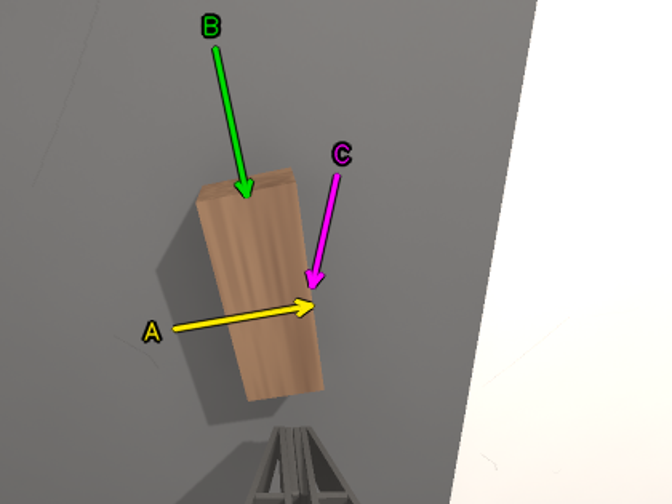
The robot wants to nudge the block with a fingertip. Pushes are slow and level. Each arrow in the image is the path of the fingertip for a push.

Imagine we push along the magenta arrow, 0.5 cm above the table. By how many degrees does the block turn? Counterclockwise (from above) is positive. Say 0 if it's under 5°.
0
